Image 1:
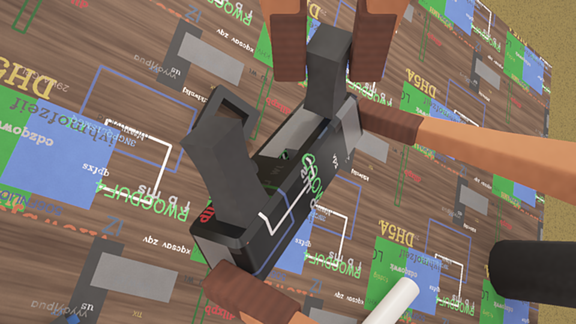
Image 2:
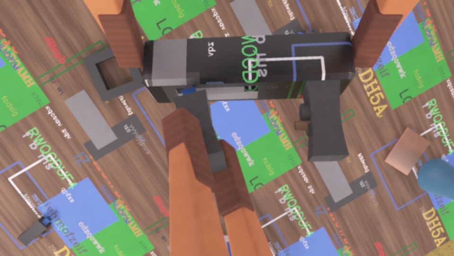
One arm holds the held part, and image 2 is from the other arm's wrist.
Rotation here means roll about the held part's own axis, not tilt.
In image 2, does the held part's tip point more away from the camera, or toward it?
Away
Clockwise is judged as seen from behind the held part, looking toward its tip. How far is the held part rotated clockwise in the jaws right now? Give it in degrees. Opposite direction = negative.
+25.1
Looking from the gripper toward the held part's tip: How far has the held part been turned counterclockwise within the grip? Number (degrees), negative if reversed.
-25.1
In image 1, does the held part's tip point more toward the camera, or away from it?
Away
